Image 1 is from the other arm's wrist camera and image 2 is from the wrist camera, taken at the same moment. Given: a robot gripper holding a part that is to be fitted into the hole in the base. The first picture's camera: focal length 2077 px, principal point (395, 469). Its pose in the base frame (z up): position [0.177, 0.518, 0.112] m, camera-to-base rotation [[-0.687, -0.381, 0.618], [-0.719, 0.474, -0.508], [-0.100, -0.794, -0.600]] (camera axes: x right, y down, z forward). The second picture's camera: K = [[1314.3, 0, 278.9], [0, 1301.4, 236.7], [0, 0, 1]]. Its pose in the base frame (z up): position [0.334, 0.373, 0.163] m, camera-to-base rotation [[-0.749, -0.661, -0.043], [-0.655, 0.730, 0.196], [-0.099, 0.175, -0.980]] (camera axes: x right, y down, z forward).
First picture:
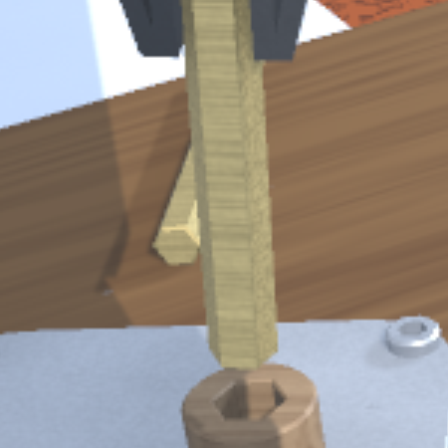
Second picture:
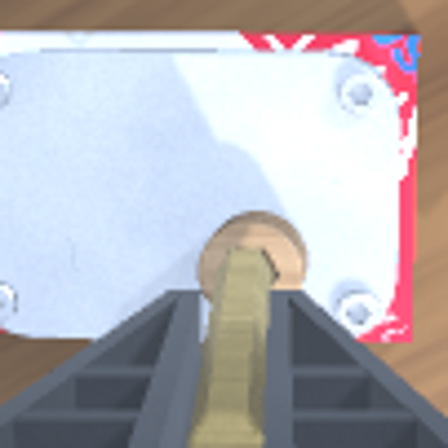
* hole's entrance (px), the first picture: (248, 399)
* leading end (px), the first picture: (243, 352)
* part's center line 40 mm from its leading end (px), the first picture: (219, 8)
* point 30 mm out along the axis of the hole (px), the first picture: (204, 146)
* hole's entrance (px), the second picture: (249, 273)
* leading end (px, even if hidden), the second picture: (244, 269)
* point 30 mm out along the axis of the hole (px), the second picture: (217, 326)
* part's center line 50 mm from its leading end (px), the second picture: (231, 404)
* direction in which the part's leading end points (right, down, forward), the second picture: [0.00, -0.24, 0.97]
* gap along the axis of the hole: 5 mm
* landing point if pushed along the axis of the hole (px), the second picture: (249, 262)
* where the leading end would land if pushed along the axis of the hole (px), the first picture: (250, 390)
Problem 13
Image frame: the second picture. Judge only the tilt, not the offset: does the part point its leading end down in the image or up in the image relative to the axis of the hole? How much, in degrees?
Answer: up, 4 deg
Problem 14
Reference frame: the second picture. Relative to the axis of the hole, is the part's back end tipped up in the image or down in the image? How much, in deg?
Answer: down, 4 deg
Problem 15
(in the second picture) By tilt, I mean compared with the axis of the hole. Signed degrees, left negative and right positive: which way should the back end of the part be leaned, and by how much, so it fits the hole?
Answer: -6°
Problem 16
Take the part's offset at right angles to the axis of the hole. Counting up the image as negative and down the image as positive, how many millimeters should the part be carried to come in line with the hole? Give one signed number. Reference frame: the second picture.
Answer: +2 mm
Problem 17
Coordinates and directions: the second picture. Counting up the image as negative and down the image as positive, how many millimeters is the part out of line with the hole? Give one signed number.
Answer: -2 mm
